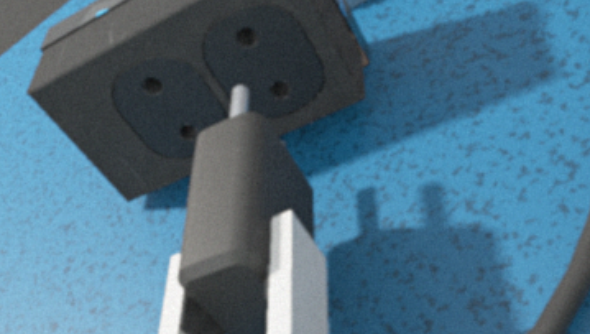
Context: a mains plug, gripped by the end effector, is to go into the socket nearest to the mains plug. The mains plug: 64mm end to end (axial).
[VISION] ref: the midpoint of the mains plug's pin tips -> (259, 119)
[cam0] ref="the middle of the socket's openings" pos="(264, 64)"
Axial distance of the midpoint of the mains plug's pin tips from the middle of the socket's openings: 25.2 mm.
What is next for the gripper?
It's lined up and straight, so slide it straight in.
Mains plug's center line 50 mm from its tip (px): (251, 261)
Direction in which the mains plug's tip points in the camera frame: [0.06, -0.75, 0.66]
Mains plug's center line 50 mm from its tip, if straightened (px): (251, 261)
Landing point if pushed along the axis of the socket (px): (263, 65)
